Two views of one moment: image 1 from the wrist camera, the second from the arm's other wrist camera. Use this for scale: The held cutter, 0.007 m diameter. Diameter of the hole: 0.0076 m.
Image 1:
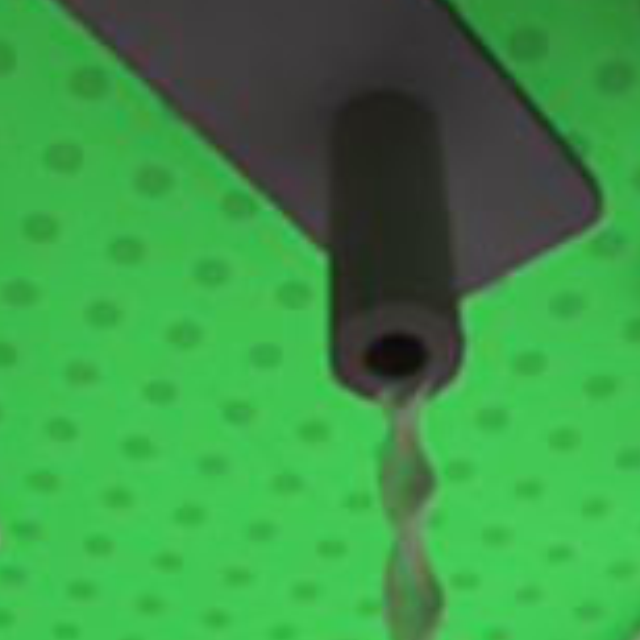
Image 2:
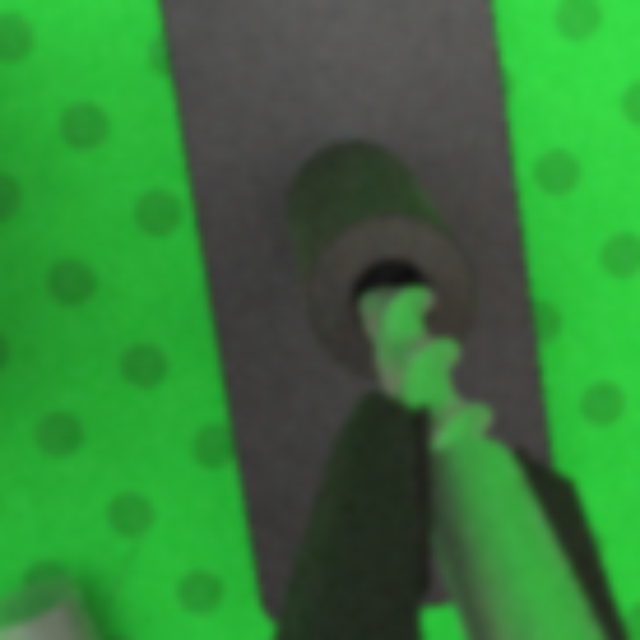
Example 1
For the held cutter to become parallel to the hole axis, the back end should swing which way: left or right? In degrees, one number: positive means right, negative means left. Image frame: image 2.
0

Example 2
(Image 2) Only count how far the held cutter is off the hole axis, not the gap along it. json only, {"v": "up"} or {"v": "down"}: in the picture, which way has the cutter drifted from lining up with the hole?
{"v": "up"}

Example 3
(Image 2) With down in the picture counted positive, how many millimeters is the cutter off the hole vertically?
-1 mm

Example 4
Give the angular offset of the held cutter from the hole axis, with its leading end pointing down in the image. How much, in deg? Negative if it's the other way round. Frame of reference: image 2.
-1
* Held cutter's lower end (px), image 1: x=403, y=391
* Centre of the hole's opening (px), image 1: x=396, y=358
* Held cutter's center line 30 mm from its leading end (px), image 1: x=413, y=581
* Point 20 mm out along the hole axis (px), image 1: x=404, y=475
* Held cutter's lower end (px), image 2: x=395, y=303
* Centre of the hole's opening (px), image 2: x=392, y=299
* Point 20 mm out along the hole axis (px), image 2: x=415, y=352
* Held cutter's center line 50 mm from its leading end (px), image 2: x=471, y=489
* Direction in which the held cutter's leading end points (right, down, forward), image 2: [-0.10, -0.20, 0.97]
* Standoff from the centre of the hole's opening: 5 mm
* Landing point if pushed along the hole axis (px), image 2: x=390, y=290
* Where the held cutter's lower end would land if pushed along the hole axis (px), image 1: x=401, y=361
